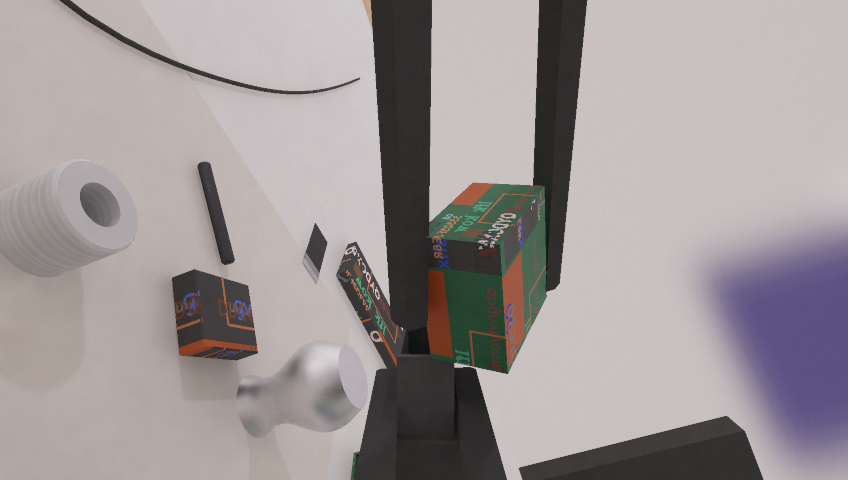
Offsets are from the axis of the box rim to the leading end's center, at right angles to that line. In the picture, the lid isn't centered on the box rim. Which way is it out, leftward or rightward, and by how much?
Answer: Rightward, 17 mm

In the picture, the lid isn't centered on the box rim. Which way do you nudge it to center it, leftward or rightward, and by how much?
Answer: Leftward, 17 mm

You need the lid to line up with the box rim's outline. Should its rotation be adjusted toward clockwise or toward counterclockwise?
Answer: It should be adjusted toward counterclockwise.

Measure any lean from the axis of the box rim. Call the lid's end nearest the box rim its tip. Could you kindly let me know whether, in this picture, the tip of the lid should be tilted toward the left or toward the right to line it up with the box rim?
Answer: The tip should be tilted toward the left.

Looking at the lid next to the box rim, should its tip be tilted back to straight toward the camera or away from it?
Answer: Its tip should be tilted back toward the camera.

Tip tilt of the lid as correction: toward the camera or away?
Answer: As correction, the tip should be tilted 15° toward the camera.

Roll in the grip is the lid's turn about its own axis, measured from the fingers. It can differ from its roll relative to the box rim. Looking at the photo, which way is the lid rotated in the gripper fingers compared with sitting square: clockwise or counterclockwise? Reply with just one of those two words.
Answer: counterclockwise

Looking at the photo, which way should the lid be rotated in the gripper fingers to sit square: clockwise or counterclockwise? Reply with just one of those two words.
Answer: clockwise

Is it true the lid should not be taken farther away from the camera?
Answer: No

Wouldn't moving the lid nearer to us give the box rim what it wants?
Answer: No

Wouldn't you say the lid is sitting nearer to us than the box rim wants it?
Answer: Yes
